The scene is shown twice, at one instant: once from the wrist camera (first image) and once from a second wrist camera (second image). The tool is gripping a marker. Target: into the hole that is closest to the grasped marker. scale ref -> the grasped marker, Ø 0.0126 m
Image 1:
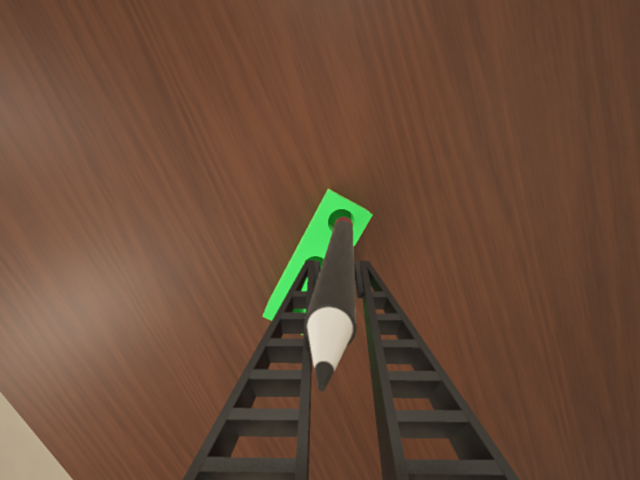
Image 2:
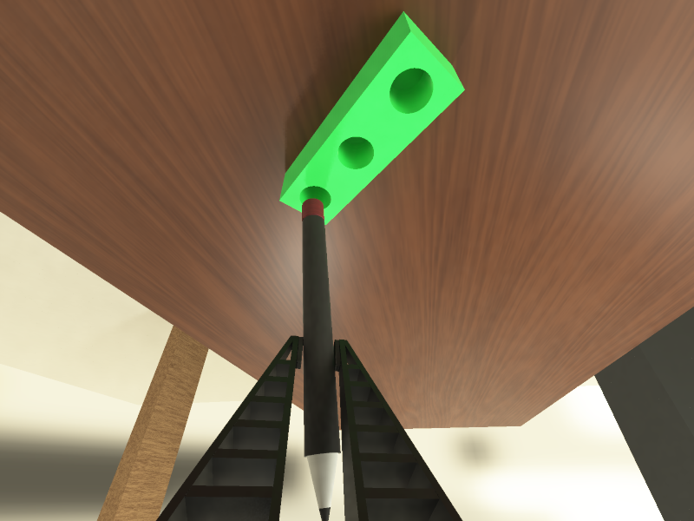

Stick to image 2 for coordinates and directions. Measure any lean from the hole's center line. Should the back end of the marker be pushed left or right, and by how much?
Left, 6.1°

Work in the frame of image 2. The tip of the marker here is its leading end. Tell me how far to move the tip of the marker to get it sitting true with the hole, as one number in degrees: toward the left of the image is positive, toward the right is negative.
-6.1°

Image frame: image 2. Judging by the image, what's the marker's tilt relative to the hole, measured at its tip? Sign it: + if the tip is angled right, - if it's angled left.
-6.1°

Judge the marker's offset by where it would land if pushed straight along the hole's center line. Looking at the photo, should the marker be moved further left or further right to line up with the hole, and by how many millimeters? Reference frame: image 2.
Further right, 1 mm
